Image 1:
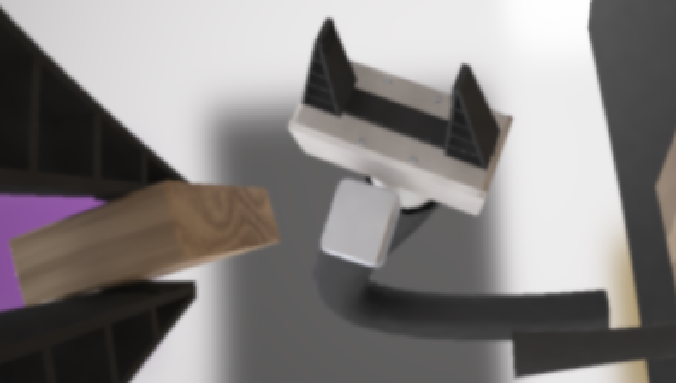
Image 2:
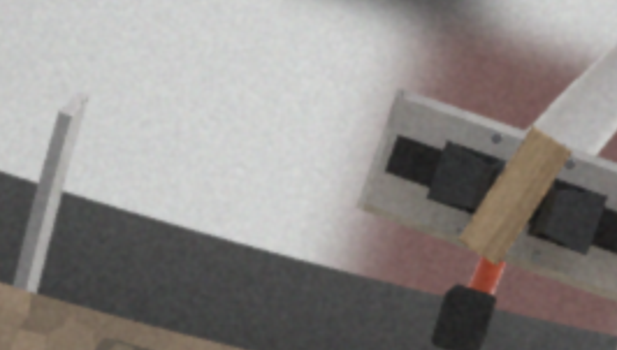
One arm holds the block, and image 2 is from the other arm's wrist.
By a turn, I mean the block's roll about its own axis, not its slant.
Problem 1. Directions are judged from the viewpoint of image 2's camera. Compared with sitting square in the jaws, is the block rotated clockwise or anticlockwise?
clockwise
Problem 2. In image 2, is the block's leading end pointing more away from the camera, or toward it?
toward
